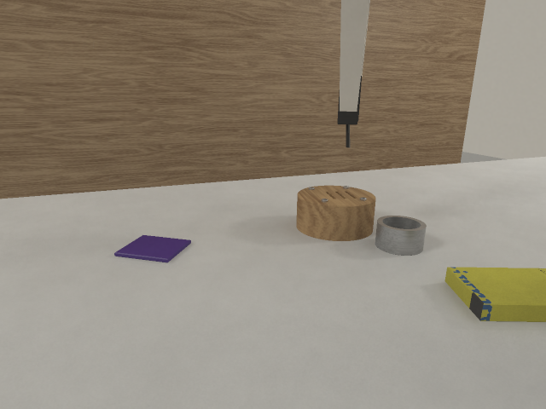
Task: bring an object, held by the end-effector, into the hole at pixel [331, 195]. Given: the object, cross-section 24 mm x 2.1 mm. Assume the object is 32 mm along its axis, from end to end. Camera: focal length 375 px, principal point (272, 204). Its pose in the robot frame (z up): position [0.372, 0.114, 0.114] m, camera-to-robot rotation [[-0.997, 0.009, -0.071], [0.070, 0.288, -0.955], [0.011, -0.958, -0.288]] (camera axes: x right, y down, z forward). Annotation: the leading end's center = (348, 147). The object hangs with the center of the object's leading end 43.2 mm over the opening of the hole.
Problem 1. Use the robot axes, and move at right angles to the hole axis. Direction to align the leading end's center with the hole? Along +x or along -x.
+x
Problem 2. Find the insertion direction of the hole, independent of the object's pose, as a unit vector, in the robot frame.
[0.00, 0.00, -1.00]
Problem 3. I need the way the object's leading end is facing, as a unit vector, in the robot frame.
[-0.03, 0.17, -0.99]
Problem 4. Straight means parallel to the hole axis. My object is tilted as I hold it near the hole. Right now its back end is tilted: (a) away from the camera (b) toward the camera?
a
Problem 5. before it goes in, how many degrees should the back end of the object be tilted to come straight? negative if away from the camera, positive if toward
+9°
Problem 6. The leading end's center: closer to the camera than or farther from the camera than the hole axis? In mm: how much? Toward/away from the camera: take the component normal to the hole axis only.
Unclear from this view: probably between 27.0 mm closer and 13.0 mm closer. A closer look or another angle would help.
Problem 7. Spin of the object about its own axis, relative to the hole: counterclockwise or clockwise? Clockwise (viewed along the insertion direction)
clockwise
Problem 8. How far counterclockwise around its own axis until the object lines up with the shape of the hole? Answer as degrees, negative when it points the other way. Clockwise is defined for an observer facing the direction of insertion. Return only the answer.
23
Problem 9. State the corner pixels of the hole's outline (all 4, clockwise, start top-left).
(325, 191), (328, 191), (337, 198), (334, 198)
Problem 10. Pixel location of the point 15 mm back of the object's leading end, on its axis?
(347, 128)
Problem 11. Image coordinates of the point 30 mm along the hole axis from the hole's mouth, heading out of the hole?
(333, 160)
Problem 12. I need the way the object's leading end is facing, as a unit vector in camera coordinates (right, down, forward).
[0.03, 0.99, 0.12]
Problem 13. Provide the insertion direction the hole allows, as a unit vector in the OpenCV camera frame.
[-0.01, 0.96, 0.29]
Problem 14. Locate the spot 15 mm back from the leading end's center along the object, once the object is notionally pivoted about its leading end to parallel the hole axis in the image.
(349, 128)
